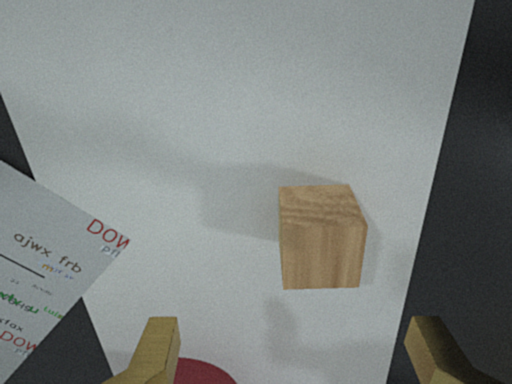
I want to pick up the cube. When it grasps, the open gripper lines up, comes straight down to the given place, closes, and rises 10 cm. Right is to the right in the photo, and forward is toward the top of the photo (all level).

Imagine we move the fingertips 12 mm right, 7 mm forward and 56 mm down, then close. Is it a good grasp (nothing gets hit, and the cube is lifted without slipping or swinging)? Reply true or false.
true

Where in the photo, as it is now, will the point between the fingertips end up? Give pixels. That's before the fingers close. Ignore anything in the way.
[308, 223]

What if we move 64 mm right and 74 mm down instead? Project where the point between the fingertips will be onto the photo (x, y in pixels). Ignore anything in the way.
[400, 214]

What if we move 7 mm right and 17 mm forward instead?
[315, 296]

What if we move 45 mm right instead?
[416, 329]

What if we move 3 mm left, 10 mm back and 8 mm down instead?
[282, 331]

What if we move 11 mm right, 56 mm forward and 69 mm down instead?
[310, 118]

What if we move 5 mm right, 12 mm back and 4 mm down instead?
[304, 343]

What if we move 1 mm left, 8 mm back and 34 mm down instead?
[284, 280]
